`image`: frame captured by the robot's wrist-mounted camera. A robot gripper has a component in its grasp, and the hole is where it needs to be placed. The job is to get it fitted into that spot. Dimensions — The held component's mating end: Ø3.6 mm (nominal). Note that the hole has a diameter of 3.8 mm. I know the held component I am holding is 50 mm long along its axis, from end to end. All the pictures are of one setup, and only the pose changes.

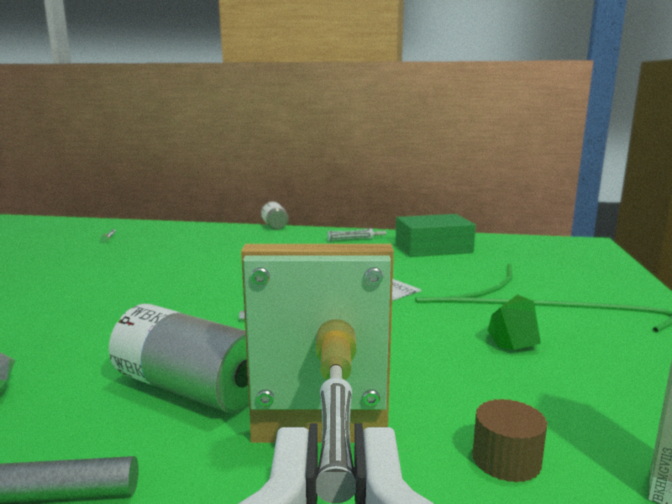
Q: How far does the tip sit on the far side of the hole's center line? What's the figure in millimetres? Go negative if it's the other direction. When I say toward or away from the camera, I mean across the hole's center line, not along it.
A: 0.0
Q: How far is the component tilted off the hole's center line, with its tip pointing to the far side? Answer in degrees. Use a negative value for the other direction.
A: 0.0
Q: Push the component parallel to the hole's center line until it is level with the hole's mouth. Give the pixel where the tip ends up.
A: [336, 369]
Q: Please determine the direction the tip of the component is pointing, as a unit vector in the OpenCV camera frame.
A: [0.00, -0.29, 0.96]
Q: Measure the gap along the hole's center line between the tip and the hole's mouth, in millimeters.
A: 0.3

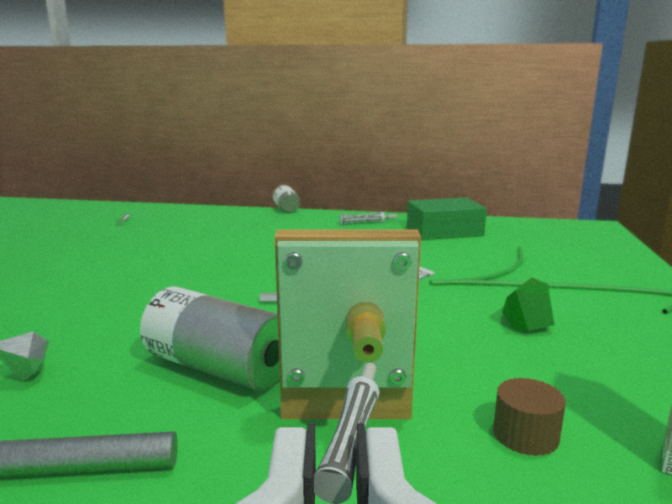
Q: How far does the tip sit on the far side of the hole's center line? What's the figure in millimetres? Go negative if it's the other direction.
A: 0.0
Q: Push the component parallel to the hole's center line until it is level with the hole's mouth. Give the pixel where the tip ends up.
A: [368, 349]
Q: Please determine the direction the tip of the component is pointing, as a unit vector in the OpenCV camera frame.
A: [0.22, -0.32, 0.92]
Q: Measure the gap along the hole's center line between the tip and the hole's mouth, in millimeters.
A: 11.1

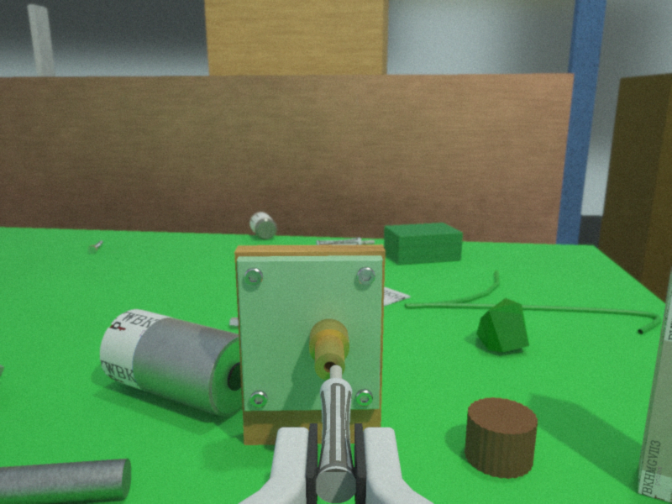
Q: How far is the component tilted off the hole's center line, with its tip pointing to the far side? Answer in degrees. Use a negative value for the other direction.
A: -1.5
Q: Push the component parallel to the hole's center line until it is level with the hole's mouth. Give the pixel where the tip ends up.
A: [335, 366]
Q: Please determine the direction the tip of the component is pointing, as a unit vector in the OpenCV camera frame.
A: [0.00, -0.29, 0.96]
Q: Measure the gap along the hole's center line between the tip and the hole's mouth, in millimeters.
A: 2.1

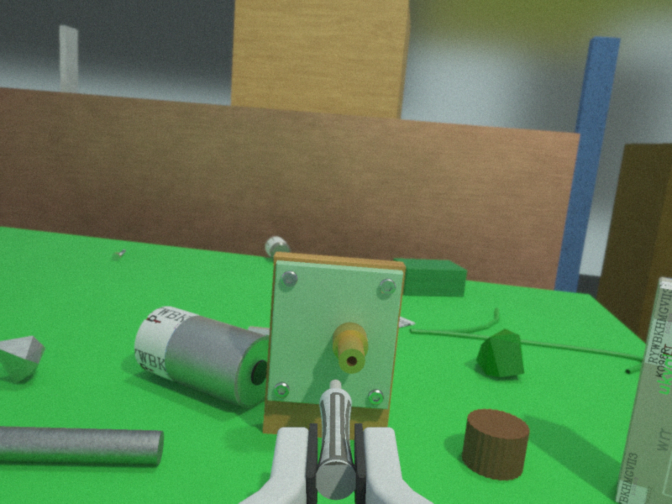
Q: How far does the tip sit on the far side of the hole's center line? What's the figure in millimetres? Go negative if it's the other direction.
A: -3.0
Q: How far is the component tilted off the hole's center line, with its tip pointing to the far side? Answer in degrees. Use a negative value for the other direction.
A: 1.6
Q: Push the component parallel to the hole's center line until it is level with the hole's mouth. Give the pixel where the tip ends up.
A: [334, 354]
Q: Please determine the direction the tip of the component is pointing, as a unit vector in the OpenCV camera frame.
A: [0.00, -0.17, 0.99]
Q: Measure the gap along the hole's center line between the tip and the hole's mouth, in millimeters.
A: 24.8

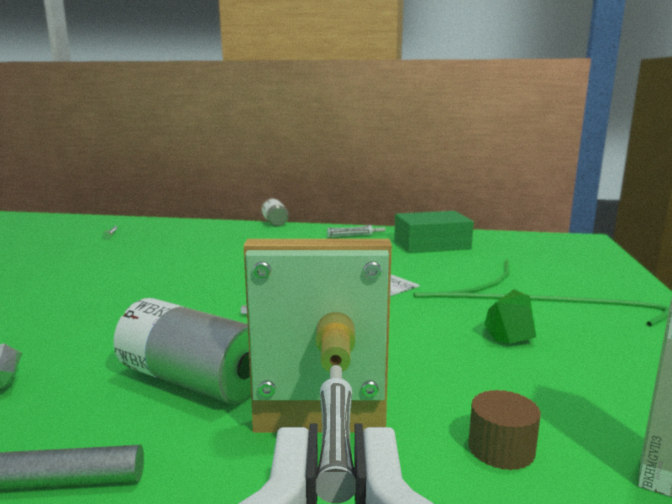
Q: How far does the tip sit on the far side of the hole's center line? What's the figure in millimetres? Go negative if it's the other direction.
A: 0.0
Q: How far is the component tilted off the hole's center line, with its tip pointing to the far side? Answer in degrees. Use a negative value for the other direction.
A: 0.2
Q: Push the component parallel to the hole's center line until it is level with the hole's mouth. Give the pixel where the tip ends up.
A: [335, 360]
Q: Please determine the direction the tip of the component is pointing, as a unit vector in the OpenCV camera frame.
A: [0.00, -0.29, 0.96]
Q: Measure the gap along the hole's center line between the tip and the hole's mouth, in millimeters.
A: 6.2

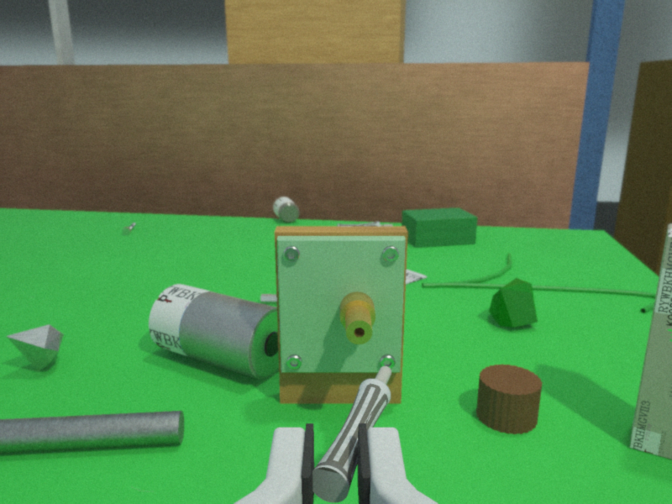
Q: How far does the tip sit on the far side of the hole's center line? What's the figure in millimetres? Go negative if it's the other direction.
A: -0.7
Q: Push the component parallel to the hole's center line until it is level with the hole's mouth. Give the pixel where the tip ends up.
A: [378, 328]
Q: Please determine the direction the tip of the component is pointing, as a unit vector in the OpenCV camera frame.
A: [0.33, -0.30, 0.90]
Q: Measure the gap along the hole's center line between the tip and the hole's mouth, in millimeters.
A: 30.3

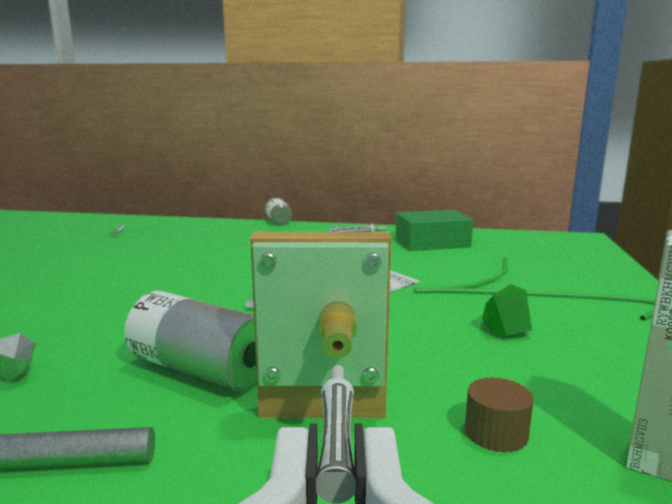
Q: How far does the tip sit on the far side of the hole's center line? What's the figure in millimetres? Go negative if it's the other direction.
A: 0.0
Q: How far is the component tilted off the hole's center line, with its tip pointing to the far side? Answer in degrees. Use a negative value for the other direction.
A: 0.0
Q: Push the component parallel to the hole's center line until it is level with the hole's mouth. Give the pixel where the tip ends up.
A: [337, 345]
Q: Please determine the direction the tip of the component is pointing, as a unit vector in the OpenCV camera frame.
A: [0.01, -0.29, 0.96]
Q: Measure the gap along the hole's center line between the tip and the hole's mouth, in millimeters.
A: 16.3
